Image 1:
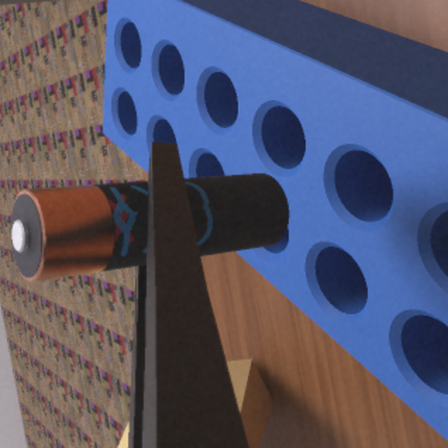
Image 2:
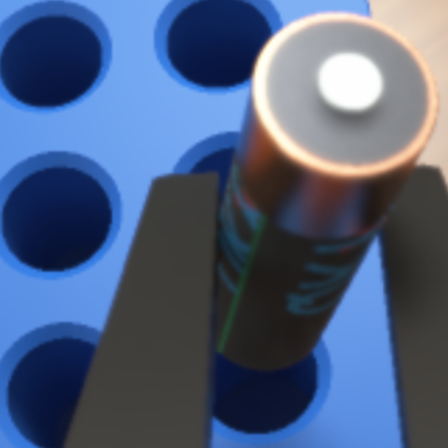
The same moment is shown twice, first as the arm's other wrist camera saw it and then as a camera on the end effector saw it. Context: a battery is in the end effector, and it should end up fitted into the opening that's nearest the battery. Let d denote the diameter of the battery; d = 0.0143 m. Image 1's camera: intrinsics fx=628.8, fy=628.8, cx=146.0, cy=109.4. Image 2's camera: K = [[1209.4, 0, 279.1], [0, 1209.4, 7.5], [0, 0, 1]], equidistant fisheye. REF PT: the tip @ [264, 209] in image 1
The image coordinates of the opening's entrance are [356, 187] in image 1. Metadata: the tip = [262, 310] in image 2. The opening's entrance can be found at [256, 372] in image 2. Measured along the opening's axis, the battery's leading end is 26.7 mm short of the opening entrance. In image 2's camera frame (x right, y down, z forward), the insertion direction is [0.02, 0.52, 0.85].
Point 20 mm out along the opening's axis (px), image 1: [288, 209]
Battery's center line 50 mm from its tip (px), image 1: [24, 235]
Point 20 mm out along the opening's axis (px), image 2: [249, 330]
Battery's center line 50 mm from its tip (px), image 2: [347, 89]
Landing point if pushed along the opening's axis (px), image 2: [270, 370]
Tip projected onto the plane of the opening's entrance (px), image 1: [358, 180]
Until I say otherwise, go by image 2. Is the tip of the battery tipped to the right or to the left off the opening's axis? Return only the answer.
Left
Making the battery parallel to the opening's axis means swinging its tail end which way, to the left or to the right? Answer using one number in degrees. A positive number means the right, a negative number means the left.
-9.4
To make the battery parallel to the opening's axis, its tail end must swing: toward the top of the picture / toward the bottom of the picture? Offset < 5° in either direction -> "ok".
ok
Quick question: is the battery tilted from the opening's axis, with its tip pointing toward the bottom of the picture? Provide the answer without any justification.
Yes
